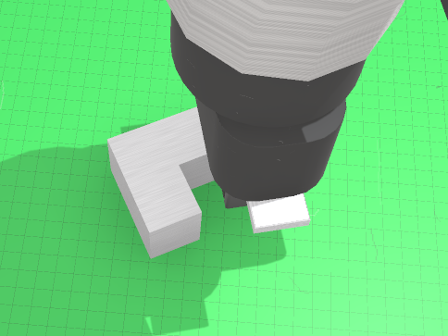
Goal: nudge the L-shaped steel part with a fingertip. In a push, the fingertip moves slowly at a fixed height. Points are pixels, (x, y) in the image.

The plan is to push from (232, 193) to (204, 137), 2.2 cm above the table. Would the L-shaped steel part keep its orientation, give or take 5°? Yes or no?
No

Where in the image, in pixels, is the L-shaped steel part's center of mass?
(183, 165)
